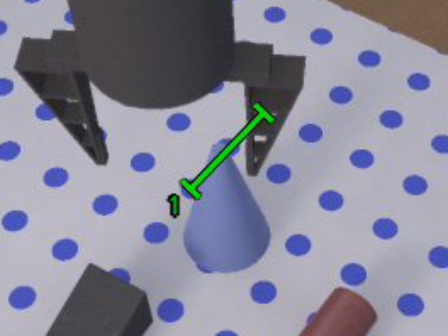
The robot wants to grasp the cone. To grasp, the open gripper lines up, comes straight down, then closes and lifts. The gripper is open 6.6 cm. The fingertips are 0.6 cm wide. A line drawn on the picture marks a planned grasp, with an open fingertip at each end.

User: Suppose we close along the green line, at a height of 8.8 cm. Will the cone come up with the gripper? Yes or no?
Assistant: No
